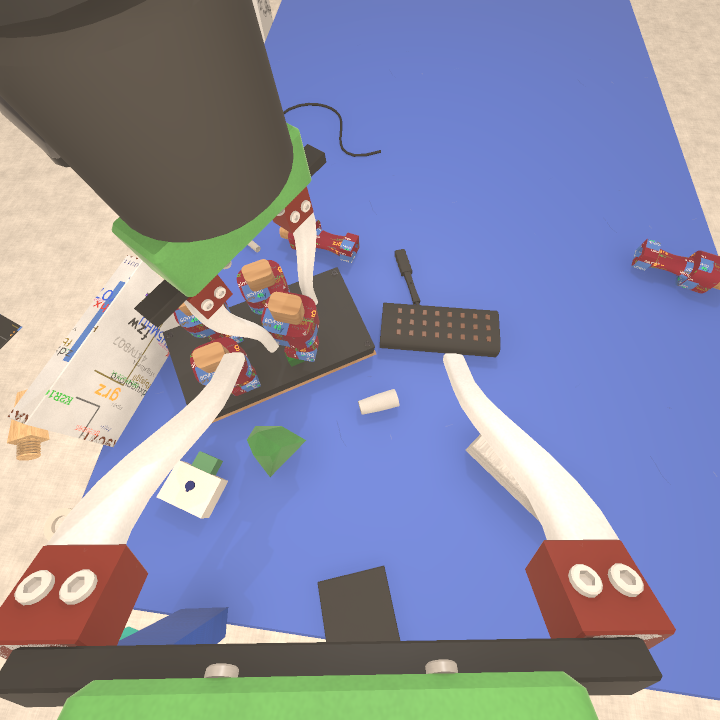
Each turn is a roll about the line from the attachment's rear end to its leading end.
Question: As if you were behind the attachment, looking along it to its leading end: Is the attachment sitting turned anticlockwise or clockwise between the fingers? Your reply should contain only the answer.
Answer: Anticlockwise
